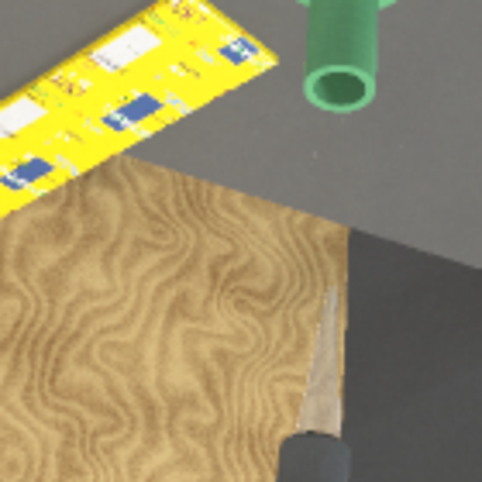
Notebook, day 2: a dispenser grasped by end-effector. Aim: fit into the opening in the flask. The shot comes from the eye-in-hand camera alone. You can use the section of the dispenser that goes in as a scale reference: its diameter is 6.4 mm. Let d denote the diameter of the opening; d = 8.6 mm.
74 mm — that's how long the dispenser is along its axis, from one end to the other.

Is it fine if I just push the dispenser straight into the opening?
Not yet. Swing the dispenser's rear end 3° to the right and 3° nearer to the camera, pivoting on its tip. Move the dispenser 3 mm further from the camera. Then guide it straight in.
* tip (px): [332, 287]
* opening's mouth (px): [339, 89]
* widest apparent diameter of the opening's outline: 52 px
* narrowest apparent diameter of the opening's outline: 34 px
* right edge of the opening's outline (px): [366, 90]
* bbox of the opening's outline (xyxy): [313, 71, 365, 105]
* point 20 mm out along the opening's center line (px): [335, 188]
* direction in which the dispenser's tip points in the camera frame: [0.11, -0.87, 0.47]
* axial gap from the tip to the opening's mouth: 40 mm
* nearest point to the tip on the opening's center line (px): [330, 297]
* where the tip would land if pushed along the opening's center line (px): [341, 78]
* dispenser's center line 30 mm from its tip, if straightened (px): [324, 473]
